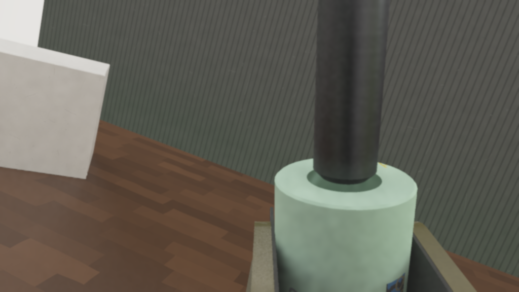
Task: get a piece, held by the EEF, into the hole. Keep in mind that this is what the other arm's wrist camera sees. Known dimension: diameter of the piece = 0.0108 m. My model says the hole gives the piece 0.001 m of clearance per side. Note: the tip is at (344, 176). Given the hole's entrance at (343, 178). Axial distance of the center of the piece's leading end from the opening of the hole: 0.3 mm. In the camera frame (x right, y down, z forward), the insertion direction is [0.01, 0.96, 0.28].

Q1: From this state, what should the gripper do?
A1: It's lined up and straight, so slide it straight in.
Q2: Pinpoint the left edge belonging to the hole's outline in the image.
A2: (306, 175)
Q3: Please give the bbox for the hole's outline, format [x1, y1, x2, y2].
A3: [306, 165, 382, 192]
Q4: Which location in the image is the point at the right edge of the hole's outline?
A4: (382, 180)
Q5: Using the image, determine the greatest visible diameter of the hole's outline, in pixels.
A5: 75 px
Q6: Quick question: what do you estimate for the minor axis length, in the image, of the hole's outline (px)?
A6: 26 px
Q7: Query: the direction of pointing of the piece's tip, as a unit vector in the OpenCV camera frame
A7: [0.01, 0.96, 0.28]
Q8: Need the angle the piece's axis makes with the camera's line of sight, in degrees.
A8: 70 degrees
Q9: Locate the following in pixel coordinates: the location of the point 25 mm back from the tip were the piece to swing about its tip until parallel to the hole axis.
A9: (351, 26)
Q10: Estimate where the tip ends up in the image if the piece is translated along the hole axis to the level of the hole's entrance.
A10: (343, 178)
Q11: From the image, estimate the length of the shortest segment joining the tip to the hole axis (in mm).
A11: 0.0 mm
